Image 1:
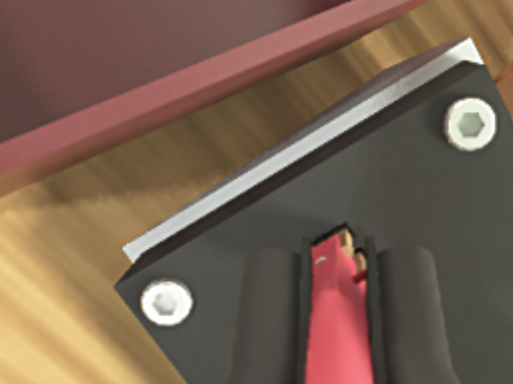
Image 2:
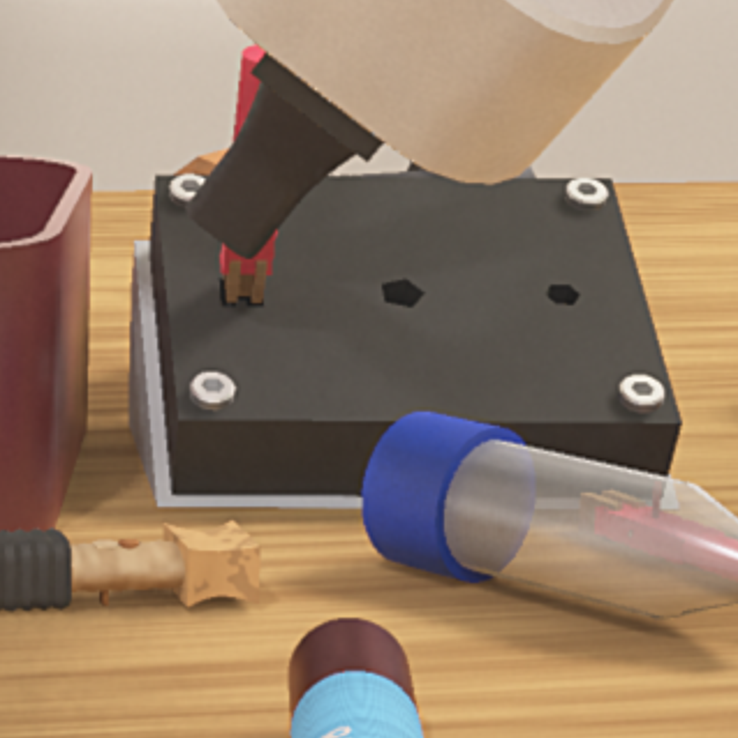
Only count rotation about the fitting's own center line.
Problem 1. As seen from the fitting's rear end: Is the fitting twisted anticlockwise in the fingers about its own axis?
yes
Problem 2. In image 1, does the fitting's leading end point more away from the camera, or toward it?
away
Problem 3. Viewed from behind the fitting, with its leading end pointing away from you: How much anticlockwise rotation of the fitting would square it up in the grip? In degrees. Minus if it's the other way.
-30
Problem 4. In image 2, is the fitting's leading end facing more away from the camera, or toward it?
away
